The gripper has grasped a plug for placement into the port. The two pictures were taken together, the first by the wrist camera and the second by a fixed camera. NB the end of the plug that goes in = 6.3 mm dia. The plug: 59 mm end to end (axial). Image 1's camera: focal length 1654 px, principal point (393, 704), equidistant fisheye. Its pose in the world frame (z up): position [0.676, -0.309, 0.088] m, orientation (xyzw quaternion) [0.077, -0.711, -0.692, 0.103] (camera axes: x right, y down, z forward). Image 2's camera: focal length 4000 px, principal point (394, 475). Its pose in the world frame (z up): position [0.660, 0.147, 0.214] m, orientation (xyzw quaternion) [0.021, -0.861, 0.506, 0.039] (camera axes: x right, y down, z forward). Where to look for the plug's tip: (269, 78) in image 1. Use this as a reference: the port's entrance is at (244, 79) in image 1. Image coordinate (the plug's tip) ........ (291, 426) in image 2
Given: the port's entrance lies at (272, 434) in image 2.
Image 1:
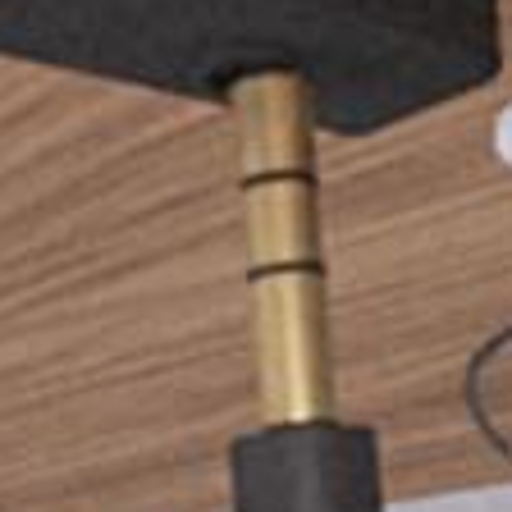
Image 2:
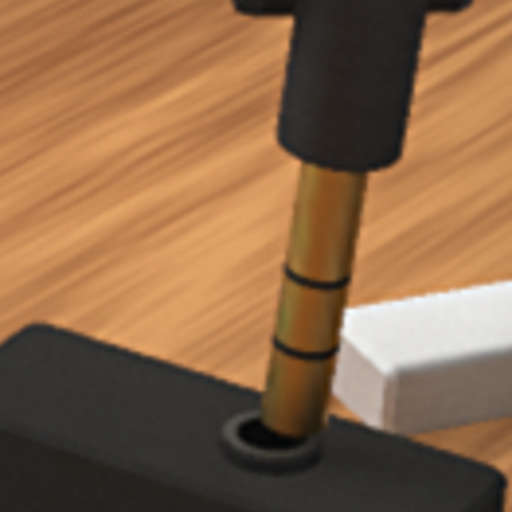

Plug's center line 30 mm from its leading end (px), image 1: (302, 437)
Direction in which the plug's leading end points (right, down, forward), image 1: [-0.10, -0.99, -0.02]
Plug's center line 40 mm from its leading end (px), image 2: (355, 43)
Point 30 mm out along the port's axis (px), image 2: (296, 143)
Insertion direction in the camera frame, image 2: [-0.09, 0.87, 0.48]
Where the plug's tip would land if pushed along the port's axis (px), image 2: (291, 429)
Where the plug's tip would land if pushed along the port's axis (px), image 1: (269, 74)
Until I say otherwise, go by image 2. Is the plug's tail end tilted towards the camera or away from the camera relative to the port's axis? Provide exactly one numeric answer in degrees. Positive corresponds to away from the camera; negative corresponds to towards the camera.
-2
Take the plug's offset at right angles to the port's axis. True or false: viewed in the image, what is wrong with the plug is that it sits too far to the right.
True
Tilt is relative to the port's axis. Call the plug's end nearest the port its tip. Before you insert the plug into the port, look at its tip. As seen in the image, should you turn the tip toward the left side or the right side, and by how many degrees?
The right side, 4 degrees
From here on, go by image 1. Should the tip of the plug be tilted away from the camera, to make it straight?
Yes
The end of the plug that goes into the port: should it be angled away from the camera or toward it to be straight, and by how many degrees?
Away from the camera, 2°
